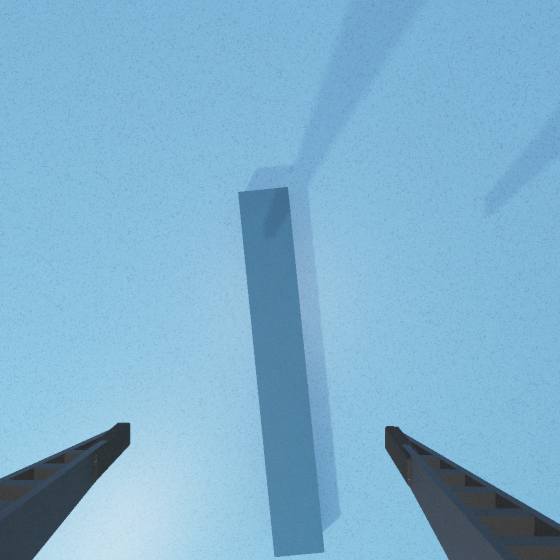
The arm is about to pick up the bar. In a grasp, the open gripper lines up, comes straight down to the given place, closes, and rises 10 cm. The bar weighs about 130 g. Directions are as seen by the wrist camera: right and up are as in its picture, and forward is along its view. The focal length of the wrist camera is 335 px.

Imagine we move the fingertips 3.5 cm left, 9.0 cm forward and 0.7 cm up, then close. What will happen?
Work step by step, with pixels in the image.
Open fingertips: (138, 364) and (294, 366)
Their height above the table: 0.9 cm
Way in: a finger hits the bar at (295, 375).
Answer: A finger hits the bar on the way in.

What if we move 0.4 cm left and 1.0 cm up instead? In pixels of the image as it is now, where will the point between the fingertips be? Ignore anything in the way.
(247, 412)

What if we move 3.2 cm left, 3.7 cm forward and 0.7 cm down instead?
(202, 416)
